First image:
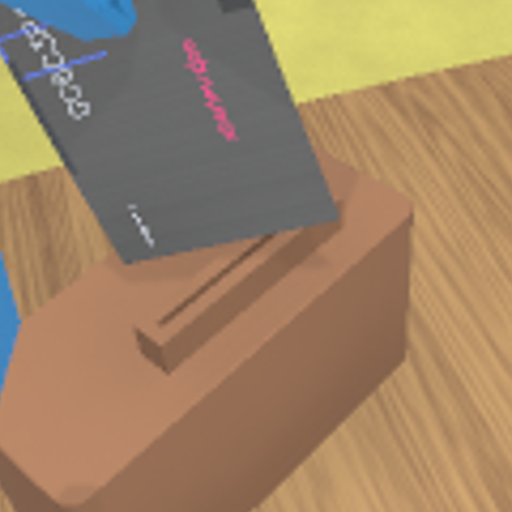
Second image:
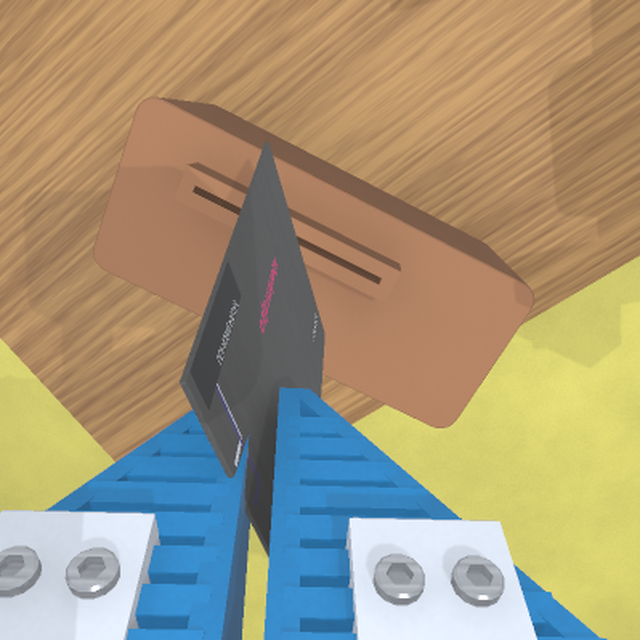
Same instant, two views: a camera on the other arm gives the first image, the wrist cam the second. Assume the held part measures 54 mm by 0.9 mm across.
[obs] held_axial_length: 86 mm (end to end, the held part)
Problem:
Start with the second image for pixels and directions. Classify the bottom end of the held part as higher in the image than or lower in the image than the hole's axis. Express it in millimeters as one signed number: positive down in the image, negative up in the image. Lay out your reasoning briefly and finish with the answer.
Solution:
Tip at [298, 248], hole at [288, 235]
Gap along the axis ≈ 8.1 mm
Pushed straight in, it lands at [301, 242]
Its miss has a component of 6.1 px down in the image
Scale that way ≈ 3.81 px/mm
Offset = 6.1 / 3.81 = 1.6 mm
=> +1.6
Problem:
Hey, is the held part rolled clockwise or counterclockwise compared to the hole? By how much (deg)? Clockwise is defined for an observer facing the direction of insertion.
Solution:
51° clockwise
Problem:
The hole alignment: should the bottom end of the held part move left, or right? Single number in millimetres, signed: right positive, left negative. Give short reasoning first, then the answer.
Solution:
Tip at [298, 248], hole at [288, 235]
Gap along the axis ≈ 8.1 mm
Pushed straight in, it lands at [301, 242]
Its miss has a component of 12.8 px right
Scale that way ≈ 3.73 px/mm
Offset = 12.8 / 3.73 = 3.4 mm
=> -3.4
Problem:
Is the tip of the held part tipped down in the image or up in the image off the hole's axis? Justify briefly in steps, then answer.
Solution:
Tip at [298, 248]
50 mm back along its center line: [279, 369]
If it were straight, that would be at [268, 302]
The difference has a component of 70.6 px down in the image
At about 5.18 px/mm, that's 70.6 / 5.18 = 13.6 mm
Its tail end leans asin(13.6 / 50) = 16° that way, so its tip points up in the image
=> up
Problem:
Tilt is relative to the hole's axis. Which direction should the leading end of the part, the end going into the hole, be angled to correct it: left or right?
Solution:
right
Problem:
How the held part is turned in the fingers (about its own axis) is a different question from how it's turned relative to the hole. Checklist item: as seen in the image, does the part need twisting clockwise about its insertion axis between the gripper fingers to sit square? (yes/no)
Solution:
Yes
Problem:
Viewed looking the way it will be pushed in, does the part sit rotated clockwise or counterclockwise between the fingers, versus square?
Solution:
counterclockwise
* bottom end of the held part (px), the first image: [228, 242]
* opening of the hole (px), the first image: [243, 257]
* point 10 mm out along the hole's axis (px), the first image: [239, 227]
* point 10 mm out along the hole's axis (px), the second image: [283, 242]
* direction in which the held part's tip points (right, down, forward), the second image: [0.07, -0.64, 0.77]
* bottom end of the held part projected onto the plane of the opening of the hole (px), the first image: [231, 266]
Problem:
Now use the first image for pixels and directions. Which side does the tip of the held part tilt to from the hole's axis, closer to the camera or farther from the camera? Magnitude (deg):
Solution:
5° closer
